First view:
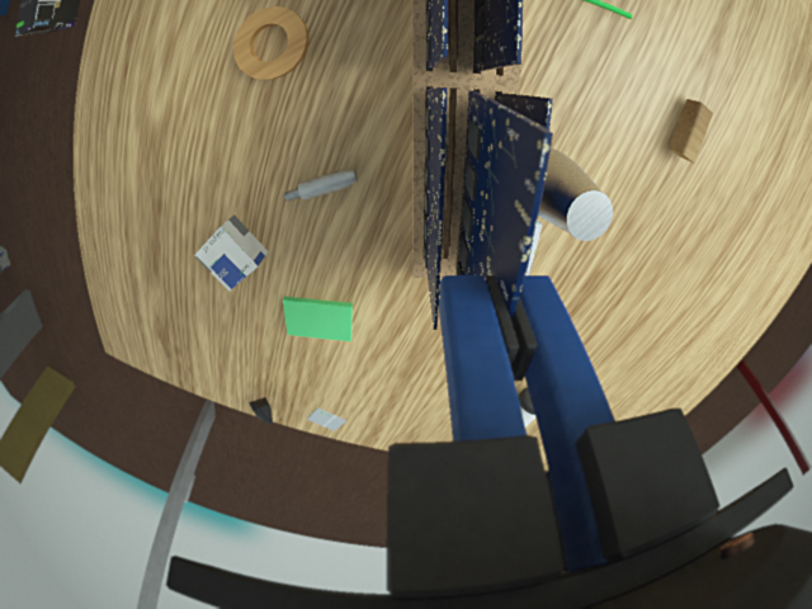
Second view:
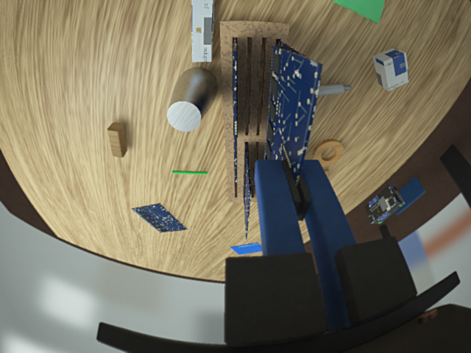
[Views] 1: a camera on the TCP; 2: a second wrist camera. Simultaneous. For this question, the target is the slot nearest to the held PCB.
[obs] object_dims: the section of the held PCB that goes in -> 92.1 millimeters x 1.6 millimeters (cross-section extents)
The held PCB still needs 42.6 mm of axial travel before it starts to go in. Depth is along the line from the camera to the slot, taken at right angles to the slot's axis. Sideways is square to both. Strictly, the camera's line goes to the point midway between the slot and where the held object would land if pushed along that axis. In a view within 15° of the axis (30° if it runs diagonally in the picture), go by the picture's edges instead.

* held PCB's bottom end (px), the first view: (462, 206)
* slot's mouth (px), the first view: (450, 178)
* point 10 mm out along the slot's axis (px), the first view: (452, 184)
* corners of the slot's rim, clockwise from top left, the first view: (449, 89), (456, 89), (448, 256), (443, 256)
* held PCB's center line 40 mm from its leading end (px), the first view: (482, 264)
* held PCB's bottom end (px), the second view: (268, 114)
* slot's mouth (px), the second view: (261, 91)
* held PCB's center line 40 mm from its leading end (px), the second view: (280, 147)
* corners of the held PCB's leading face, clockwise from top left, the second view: (271, 49), (274, 49), (265, 165), (263, 165)
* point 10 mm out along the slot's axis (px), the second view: (262, 95)
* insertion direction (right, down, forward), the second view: [-0.01, -0.71, 0.70]
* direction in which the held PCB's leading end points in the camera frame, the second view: [-0.01, -0.65, 0.76]
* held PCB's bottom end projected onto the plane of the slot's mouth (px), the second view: (261, 91)
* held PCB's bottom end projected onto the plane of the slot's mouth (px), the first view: (449, 178)

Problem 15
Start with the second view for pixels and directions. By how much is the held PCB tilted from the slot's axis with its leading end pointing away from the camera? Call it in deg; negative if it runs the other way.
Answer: 5

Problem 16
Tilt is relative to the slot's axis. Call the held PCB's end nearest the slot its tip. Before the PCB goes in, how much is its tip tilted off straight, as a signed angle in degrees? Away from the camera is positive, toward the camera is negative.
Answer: +5°

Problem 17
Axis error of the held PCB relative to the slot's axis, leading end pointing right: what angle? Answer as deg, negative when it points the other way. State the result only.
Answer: -2

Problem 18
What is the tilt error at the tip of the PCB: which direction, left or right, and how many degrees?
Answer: Left, 2°

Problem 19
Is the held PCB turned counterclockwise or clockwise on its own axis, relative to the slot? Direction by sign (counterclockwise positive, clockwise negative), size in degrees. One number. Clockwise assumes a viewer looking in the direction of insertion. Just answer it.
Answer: 0

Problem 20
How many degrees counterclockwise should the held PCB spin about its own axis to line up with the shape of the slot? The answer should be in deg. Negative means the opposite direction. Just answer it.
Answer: 0
